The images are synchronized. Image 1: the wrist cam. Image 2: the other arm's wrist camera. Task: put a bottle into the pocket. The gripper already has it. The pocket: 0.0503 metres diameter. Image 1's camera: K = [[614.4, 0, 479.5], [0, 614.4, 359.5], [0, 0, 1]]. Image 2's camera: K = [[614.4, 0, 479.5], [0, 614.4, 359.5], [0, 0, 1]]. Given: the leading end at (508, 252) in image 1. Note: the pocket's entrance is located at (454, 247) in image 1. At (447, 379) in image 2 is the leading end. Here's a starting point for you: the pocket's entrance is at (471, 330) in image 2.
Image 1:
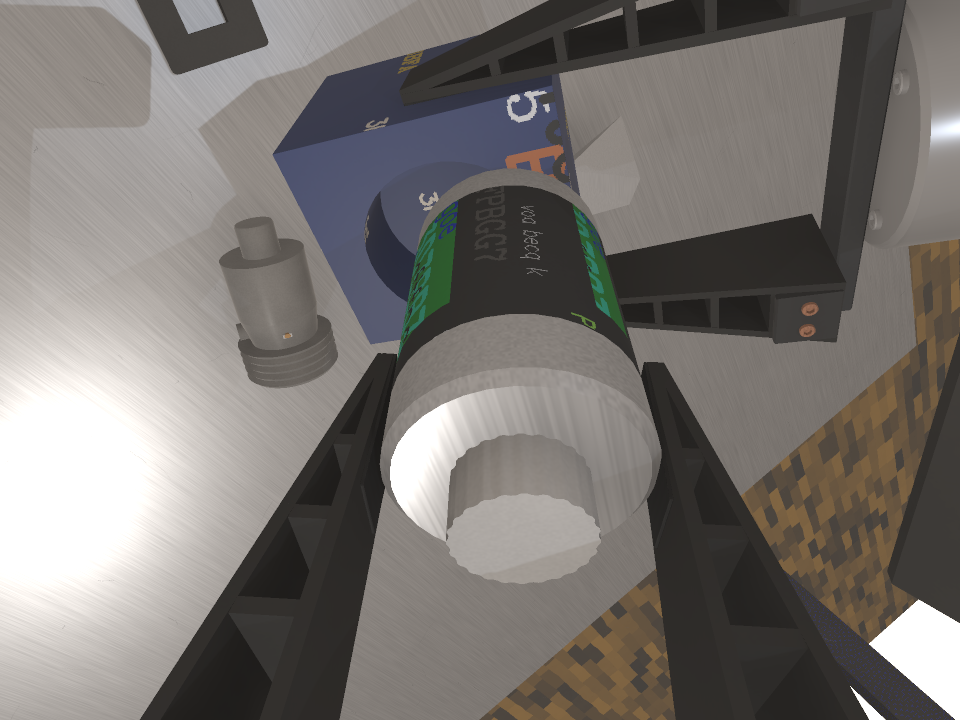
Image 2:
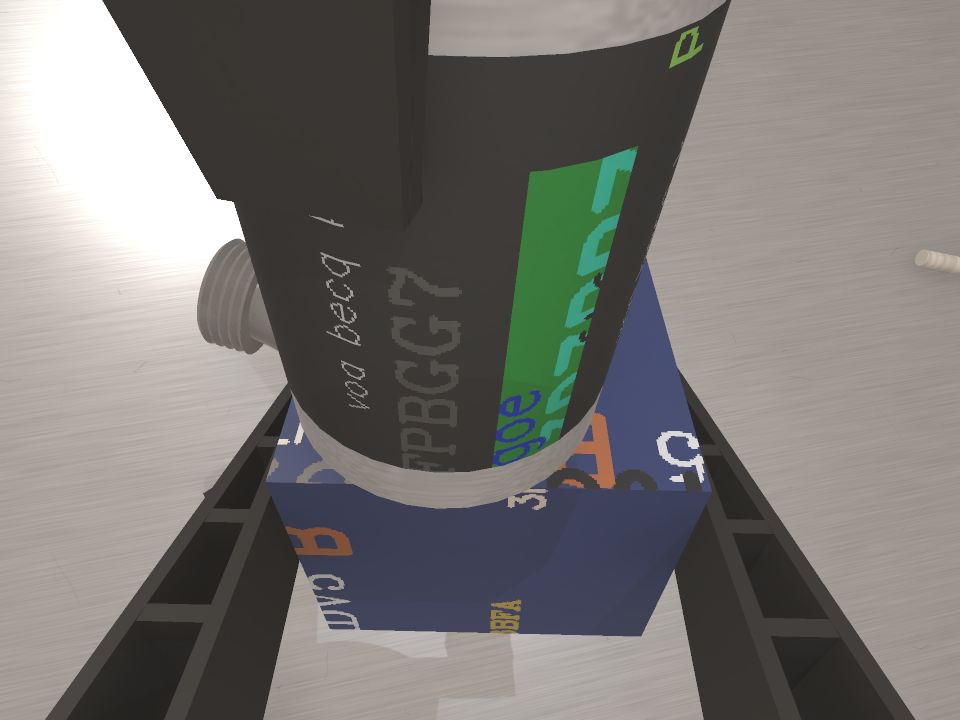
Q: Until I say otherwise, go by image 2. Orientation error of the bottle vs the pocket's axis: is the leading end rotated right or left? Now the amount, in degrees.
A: Left, 3°
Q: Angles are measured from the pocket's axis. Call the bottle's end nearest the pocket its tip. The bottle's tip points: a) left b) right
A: a
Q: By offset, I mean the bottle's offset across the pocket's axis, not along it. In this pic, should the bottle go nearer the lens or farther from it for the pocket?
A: Farther
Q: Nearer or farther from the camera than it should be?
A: nearer
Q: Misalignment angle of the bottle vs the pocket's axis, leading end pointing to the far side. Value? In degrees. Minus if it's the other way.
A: 4
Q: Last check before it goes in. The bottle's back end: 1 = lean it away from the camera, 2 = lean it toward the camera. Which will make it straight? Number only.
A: 1
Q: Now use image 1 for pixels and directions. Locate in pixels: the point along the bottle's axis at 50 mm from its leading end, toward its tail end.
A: (514, 372)
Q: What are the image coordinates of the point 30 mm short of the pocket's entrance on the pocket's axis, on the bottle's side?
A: (442, 316)
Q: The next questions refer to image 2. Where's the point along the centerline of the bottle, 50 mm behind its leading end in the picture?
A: (452, 84)
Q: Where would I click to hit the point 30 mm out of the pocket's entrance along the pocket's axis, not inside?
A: (469, 184)
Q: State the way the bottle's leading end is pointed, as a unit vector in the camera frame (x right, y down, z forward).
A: [-0.05, 0.65, 0.76]
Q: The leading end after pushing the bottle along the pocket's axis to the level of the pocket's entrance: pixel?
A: (447, 388)
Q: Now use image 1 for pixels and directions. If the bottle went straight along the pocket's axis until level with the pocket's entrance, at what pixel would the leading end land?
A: (508, 248)
